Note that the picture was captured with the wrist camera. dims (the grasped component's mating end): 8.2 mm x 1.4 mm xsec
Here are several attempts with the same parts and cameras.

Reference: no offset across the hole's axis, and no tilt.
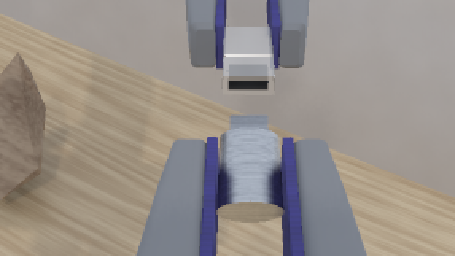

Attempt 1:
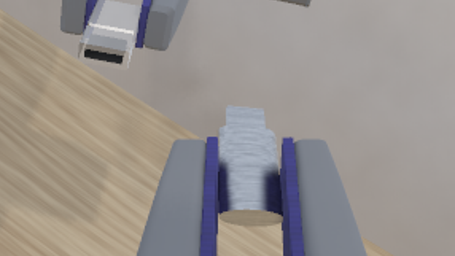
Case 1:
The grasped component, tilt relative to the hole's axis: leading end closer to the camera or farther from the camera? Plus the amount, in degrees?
closer, 8 degrees

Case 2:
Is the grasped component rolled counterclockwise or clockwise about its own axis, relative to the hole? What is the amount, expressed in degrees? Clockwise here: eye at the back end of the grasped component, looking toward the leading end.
counterclockwise, 3 degrees

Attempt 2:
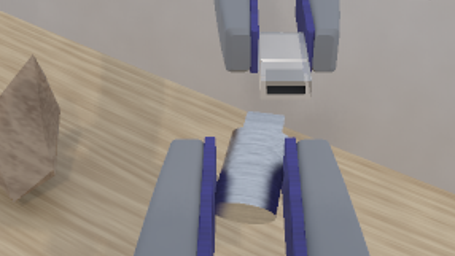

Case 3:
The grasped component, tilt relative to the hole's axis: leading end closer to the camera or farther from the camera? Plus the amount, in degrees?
closer, 2 degrees

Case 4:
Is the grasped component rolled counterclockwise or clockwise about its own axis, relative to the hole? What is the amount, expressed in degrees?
0 degrees

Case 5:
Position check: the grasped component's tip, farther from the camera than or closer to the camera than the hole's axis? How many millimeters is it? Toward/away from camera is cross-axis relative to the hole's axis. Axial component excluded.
closer, 4 mm

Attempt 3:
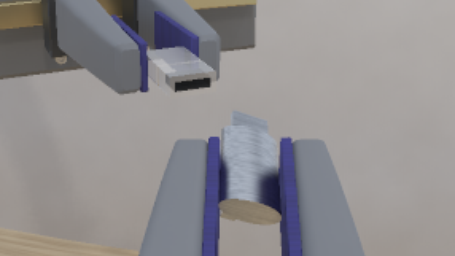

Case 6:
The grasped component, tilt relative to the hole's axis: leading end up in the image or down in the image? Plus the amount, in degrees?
up, 15 degrees

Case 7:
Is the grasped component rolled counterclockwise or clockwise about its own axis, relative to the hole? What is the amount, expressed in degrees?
clockwise, 18 degrees

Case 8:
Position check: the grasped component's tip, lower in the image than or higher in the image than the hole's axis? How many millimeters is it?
lower, 2 mm

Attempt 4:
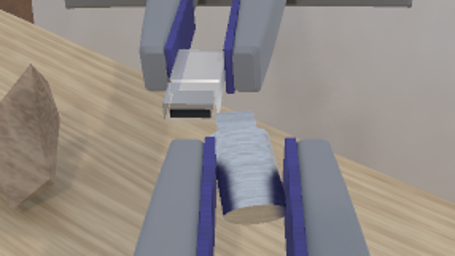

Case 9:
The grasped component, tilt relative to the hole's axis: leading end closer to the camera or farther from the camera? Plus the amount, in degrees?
closer, 2 degrees

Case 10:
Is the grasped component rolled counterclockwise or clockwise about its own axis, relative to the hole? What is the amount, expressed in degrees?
clockwise, 6 degrees

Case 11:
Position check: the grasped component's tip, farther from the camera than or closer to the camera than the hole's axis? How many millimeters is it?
closer, 4 mm

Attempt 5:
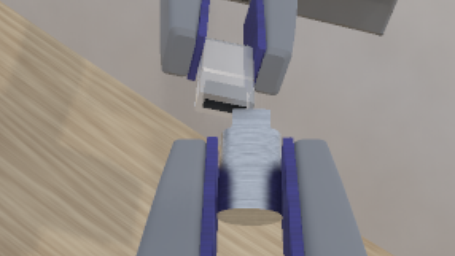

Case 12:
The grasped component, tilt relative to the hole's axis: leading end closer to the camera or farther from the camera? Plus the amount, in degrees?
closer, 7 degrees

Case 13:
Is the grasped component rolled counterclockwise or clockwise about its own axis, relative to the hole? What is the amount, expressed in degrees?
counterclockwise, 14 degrees

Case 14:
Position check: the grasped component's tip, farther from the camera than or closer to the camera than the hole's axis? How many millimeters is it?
farther, 1 mm

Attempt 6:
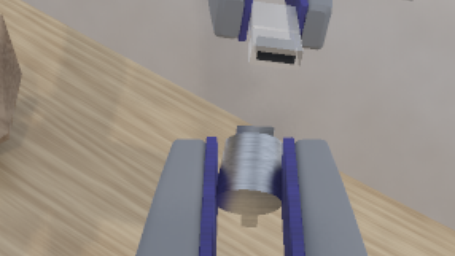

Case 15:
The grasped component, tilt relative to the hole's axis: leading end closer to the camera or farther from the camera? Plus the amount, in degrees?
farther, 11 degrees

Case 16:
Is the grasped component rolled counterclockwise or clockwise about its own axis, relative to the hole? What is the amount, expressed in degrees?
counterclockwise, 8 degrees

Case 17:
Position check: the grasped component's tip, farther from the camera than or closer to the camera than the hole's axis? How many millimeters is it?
farther, 6 mm

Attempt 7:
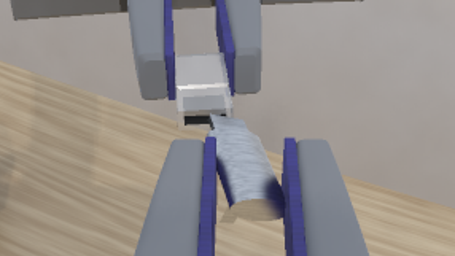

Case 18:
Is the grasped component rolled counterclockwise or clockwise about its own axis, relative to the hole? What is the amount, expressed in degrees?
clockwise, 22 degrees
